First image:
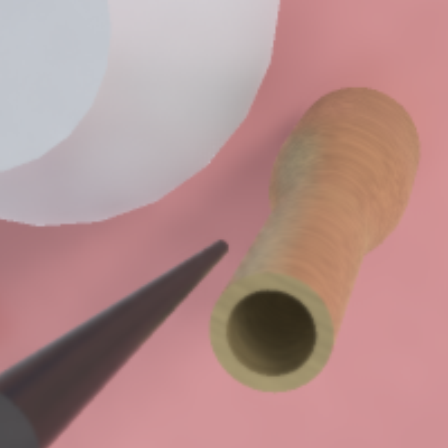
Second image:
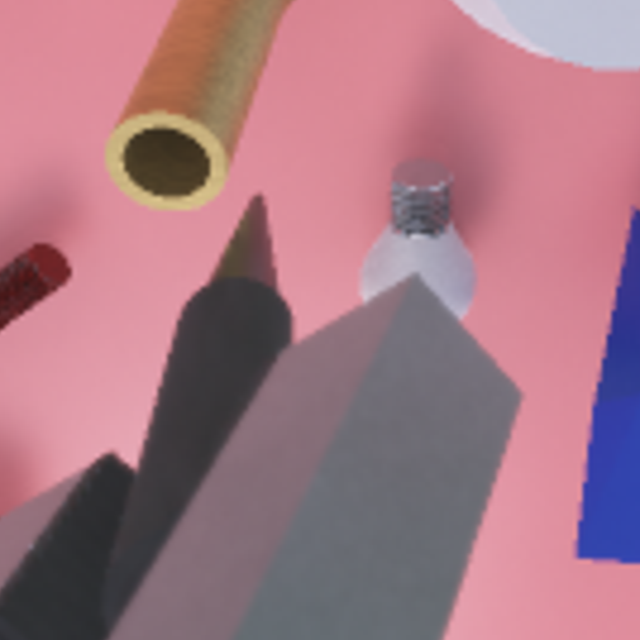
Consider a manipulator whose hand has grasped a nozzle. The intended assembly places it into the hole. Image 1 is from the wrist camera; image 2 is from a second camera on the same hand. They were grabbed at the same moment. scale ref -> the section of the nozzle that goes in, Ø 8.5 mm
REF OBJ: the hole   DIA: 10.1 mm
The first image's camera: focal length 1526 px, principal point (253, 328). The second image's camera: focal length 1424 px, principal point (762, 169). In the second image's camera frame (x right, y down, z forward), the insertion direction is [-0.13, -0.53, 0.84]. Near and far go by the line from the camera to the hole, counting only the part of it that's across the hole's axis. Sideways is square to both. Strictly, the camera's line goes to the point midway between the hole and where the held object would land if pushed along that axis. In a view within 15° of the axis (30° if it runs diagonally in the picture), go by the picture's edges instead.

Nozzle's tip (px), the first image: (222, 247)
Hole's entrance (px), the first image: (271, 333)
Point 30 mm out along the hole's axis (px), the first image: (224, 434)
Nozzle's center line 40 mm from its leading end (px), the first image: (16, 416)
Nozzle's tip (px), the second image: (258, 200)
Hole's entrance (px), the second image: (166, 163)
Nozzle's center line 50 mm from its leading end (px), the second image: (232, 352)
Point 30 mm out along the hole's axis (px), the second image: (102, 315)
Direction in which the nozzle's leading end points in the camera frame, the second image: [-0.28, -0.25, 0.93]
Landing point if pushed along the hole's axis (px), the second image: (259, 194)
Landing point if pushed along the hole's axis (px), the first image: (224, 243)
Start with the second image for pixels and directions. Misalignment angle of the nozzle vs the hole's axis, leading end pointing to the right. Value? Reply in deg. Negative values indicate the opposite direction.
-1
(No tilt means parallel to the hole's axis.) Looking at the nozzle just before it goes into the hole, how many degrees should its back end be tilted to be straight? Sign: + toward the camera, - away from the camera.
-19°
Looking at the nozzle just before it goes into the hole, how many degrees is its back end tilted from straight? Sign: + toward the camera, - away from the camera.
+19°
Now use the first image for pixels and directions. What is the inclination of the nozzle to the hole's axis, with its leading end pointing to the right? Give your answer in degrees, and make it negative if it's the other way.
11
